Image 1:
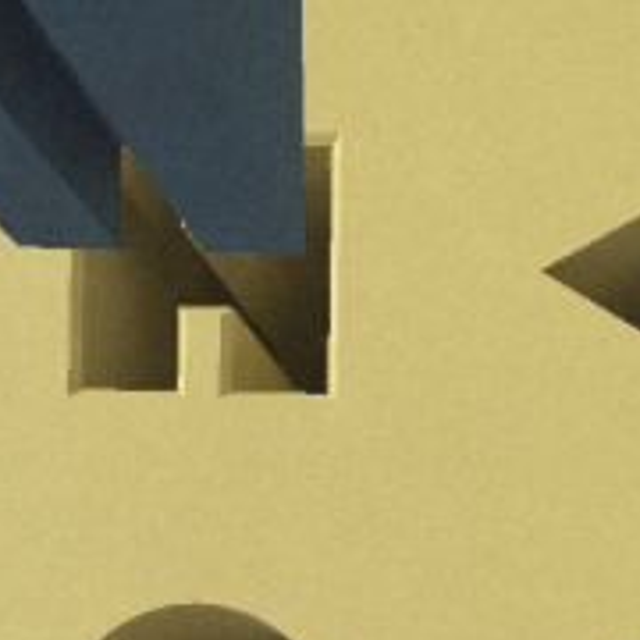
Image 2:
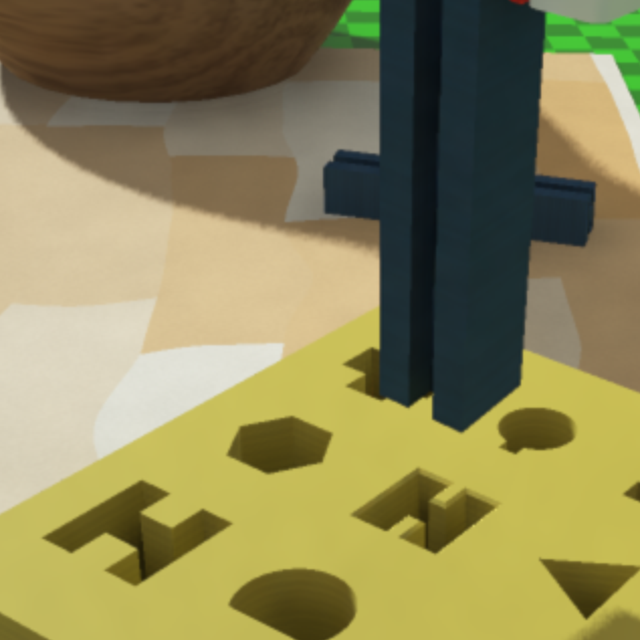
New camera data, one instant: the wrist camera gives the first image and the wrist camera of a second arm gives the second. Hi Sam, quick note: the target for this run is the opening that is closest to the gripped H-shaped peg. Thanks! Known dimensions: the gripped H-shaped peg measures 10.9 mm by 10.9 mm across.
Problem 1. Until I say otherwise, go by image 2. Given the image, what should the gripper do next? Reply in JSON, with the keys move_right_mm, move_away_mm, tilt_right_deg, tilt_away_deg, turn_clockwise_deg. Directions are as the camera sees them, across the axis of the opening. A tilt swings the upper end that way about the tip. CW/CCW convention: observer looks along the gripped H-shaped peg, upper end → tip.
{"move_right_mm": -2.5, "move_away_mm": 2.0, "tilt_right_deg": -1, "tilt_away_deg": 6, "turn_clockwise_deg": 1}
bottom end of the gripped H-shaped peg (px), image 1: (161,108)
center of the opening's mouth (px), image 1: (204,264)
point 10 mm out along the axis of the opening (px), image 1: (136,177)
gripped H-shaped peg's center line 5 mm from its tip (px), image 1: (130,58)
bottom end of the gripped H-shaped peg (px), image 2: (450,391)
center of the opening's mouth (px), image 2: (427,509)
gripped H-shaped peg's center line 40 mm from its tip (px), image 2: (463,49)
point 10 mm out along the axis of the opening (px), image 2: (427,435)
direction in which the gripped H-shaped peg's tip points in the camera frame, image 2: [-0.11, 0.80, 0.58]
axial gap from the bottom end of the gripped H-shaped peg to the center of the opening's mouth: 16.9 mm
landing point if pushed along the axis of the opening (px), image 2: (448,519)
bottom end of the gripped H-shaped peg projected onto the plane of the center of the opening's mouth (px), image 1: (272,267)
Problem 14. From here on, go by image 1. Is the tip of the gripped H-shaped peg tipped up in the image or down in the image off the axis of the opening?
up
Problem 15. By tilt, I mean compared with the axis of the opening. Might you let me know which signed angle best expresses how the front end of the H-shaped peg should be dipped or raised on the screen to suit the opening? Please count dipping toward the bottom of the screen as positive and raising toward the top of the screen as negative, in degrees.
+4°
